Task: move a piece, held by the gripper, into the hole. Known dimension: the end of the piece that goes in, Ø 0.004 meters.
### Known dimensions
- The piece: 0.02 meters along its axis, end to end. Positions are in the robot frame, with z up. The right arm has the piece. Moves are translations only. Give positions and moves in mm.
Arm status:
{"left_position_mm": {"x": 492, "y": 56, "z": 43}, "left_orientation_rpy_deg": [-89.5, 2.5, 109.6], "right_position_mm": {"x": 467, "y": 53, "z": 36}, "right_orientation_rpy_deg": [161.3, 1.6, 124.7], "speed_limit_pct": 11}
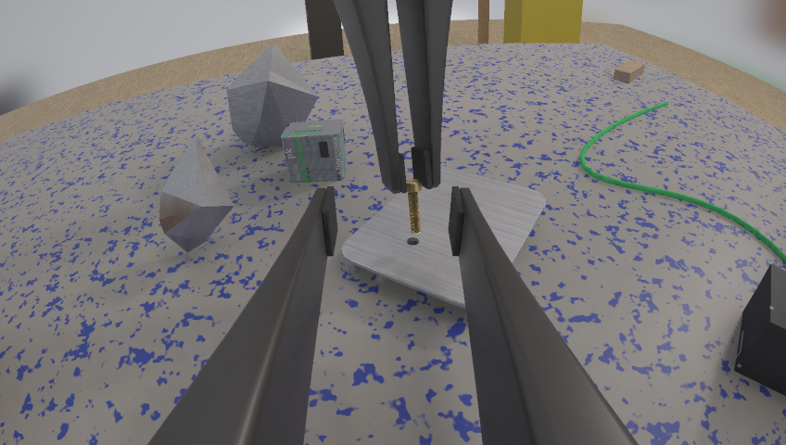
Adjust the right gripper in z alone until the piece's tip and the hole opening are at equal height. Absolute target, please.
{"x": 467, "y": 53, "z": 28}
